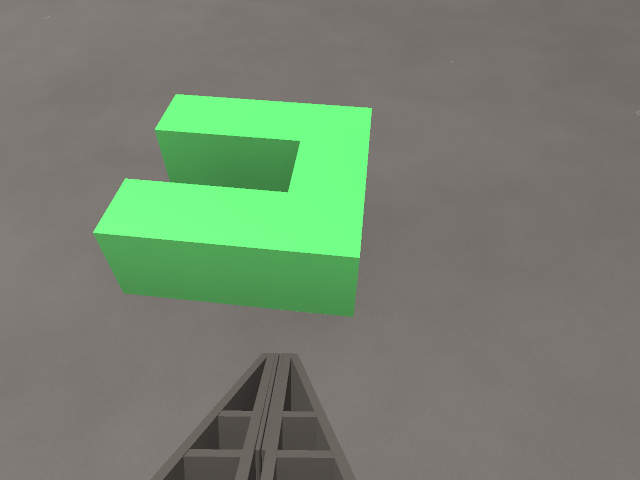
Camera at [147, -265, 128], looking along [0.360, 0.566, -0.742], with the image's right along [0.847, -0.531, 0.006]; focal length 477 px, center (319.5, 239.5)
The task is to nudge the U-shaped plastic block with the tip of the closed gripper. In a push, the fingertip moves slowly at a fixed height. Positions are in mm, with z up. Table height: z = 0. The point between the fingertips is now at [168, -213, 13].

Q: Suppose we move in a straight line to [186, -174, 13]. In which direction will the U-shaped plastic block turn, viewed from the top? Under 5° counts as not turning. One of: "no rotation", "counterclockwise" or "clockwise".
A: no rotation
